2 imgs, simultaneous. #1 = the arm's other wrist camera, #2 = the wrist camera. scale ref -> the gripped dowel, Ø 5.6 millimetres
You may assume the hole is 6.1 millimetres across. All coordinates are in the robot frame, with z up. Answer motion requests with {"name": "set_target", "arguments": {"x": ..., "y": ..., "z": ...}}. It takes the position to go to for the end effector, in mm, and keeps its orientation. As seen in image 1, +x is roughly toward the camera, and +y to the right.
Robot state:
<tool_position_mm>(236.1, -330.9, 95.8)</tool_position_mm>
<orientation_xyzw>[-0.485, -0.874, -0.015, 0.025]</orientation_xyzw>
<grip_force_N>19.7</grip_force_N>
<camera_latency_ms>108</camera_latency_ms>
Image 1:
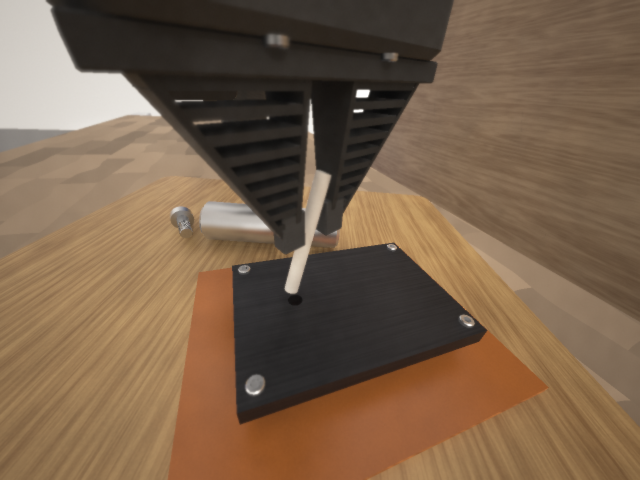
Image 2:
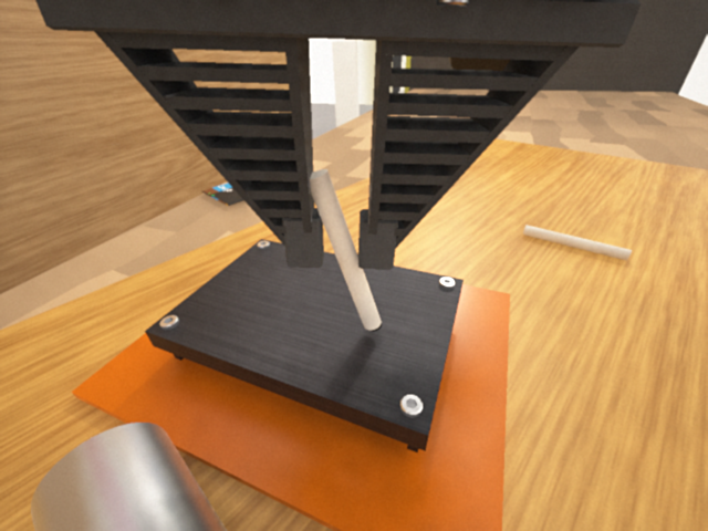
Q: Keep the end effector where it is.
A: {"name": "set_target", "arguments": {"x": 236.1, "y": -330.9, "z": 95.8}}
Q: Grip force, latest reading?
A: 19.7 N
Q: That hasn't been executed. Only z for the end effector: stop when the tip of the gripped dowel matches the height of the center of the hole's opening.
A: {"name": "set_target", "arguments": {"x": 236.1, "y": -330.9, "z": 92.2}}
